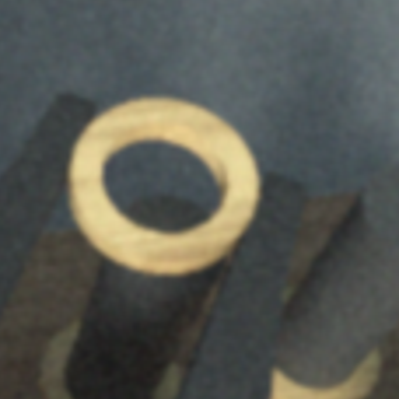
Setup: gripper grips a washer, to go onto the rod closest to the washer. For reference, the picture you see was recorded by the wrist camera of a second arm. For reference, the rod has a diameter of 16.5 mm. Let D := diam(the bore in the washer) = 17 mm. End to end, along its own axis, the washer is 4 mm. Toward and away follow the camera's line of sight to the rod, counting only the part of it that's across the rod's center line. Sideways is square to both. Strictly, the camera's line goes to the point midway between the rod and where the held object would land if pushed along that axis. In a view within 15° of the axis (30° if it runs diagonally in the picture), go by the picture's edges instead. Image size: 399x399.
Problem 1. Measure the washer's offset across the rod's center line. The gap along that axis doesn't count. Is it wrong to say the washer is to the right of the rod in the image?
Yes
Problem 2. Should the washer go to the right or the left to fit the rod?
It should go to the right.
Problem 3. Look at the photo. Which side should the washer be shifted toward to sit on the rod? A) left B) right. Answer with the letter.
B
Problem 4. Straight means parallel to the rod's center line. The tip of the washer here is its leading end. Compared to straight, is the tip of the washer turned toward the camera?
No
